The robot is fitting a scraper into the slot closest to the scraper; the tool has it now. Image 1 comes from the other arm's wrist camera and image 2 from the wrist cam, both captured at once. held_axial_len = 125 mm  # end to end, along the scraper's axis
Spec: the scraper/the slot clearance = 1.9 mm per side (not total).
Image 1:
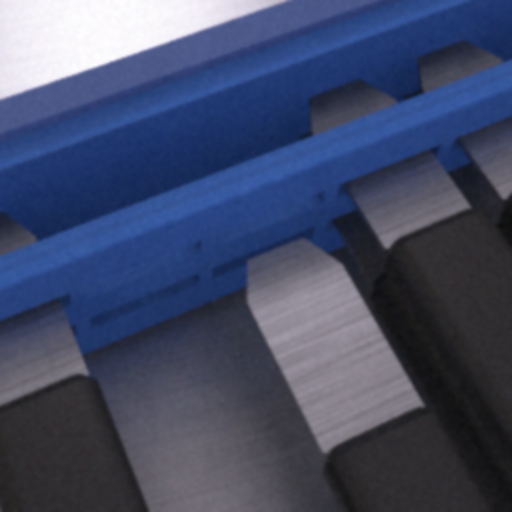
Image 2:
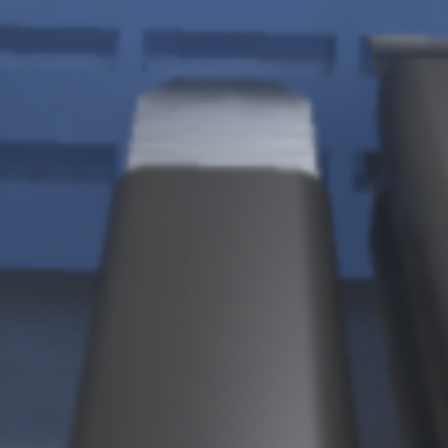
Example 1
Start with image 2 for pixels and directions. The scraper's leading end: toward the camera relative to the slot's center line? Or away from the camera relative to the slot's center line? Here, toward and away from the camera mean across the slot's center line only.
away
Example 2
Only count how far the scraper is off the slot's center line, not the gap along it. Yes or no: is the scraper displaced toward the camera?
No
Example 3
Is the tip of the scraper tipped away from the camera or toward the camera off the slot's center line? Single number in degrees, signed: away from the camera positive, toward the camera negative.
0
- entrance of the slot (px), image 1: (270, 218)
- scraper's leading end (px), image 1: (275, 249)
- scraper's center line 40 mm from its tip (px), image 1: (382, 447)
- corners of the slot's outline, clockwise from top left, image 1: (216, 234), (325, 190), (322, 203), (215, 247)
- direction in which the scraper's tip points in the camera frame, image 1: [-0.39, -0.74, 0.55]
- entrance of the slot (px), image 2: (238, 53)
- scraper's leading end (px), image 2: (224, 81)
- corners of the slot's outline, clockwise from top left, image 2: (143, 29), (335, 34), (333, 77), (142, 72)
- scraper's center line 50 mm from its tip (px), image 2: (219, 272)
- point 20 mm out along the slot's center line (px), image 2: (238, 112)
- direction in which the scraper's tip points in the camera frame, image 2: [0.02, -0.31, 0.95]
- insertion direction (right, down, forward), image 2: [0.01, -0.30, 0.95]
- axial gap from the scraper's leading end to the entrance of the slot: 5.7 mm
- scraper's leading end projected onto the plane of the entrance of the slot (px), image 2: (224, 65)
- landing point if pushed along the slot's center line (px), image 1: (262, 225)
